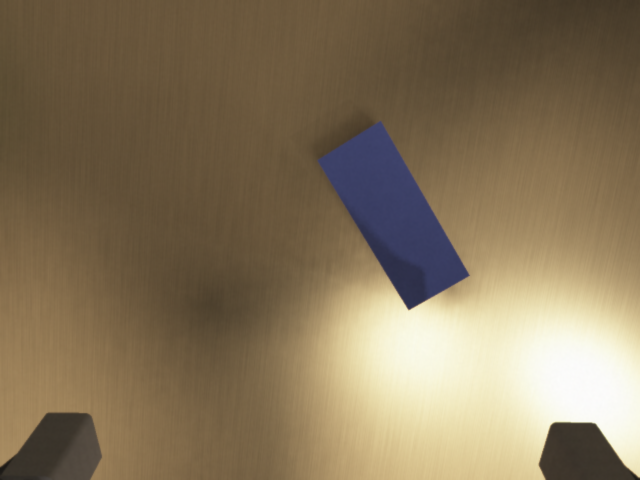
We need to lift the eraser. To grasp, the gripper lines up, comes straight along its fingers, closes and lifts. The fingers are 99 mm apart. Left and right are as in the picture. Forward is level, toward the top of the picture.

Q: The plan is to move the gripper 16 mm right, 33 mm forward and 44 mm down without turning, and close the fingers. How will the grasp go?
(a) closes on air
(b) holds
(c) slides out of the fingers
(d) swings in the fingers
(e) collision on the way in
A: b
